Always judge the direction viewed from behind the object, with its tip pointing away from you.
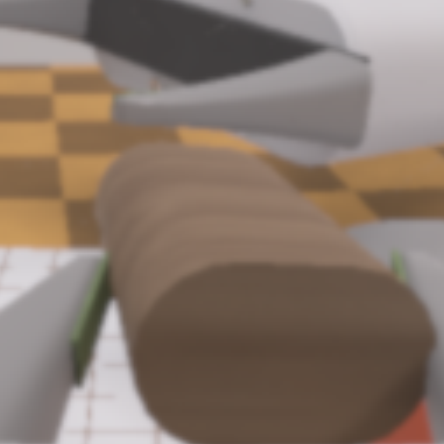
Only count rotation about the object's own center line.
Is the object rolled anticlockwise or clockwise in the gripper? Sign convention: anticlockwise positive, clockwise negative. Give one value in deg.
-7
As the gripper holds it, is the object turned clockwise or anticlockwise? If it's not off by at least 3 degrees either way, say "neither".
clockwise
